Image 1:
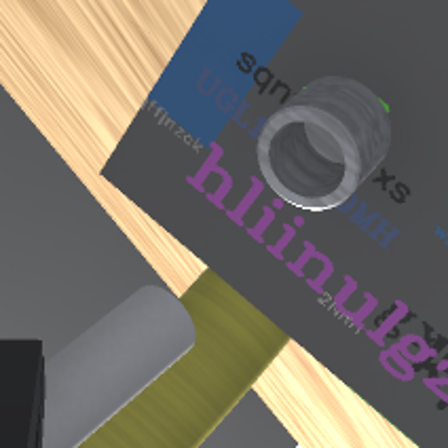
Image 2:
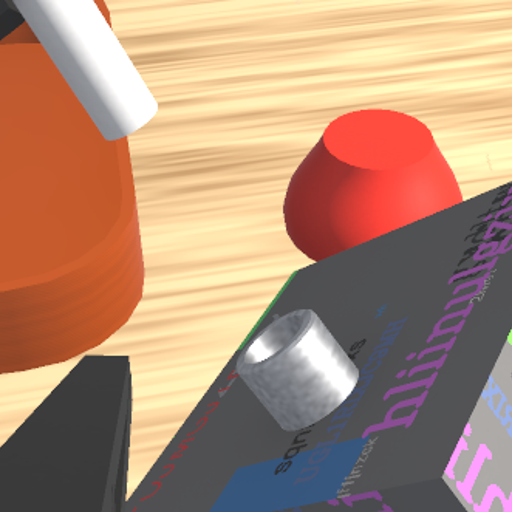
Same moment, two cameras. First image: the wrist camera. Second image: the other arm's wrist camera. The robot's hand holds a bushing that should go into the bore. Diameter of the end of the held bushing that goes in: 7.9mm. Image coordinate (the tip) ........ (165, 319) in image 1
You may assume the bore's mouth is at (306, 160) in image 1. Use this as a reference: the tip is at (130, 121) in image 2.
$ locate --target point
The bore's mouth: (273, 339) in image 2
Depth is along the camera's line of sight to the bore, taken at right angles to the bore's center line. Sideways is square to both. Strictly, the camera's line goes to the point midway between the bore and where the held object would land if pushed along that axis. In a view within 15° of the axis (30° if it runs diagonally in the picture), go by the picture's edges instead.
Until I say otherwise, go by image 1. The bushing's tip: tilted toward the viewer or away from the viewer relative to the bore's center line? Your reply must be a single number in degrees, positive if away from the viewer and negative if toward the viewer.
-13
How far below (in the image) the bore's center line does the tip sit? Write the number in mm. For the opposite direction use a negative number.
1.5
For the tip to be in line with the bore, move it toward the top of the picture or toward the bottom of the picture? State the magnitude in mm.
Up, 1.5 mm
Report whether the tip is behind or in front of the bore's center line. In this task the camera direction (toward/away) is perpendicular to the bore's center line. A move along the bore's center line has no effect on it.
Behind
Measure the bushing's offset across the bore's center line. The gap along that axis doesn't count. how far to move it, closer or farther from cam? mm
closer, 2.7 mm
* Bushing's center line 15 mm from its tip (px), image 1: (60, 404)
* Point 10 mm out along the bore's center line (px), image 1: (271, 193)
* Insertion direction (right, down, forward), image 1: [0.44, -0.46, 0.77]
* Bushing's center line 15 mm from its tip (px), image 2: (62, 14)
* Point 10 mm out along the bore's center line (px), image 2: (229, 283)
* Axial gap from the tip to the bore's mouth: 34.5 mm
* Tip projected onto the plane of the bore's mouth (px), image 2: (291, 328)
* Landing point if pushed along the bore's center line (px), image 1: (301, 182)
